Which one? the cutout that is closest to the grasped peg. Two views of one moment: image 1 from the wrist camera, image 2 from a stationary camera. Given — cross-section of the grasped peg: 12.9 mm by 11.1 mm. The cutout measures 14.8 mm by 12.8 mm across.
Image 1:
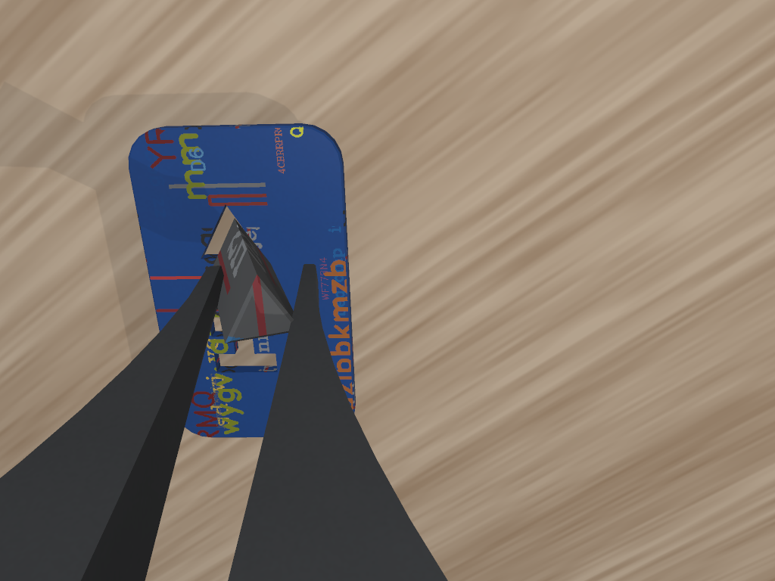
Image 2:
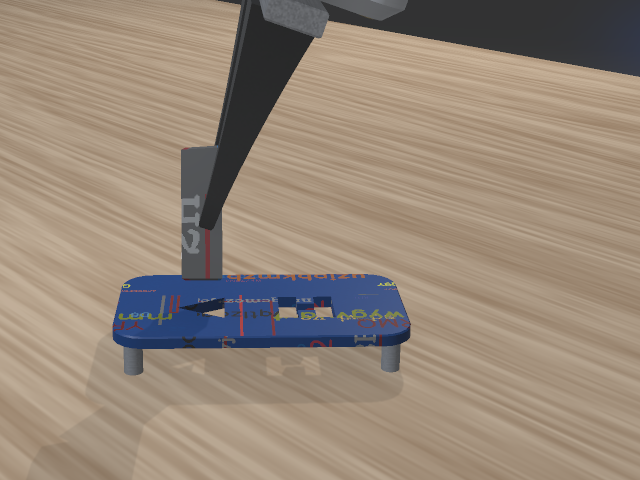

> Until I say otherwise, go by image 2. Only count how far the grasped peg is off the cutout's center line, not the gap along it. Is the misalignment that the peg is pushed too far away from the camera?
Yes

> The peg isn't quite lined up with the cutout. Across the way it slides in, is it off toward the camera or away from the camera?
away

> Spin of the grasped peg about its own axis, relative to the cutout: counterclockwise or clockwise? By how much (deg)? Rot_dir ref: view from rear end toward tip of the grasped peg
0 degrees

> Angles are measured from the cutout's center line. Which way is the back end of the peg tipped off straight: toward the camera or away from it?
The back end is tipped away from the camera.

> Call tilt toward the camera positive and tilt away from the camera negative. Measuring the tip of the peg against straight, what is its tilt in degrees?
+20°

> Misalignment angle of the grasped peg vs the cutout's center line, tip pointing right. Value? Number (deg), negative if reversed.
0
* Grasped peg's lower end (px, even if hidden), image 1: (238, 250)
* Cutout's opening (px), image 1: (230, 240)
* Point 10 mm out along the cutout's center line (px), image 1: (217, 255)
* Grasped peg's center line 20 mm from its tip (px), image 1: (250, 282)
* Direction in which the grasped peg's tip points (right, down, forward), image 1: [-0.32, -0.36, 0.88]
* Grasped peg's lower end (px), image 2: (209, 280)
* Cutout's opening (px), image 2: (208, 307)
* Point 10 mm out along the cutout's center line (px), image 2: (208, 273)
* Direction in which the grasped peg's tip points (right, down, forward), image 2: [0.01, 1.00, -0.03]
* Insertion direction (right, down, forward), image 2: [-0.02, 0.95, 0.32]
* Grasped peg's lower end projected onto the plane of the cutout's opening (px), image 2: (209, 302)
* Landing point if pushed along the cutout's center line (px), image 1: (245, 240)
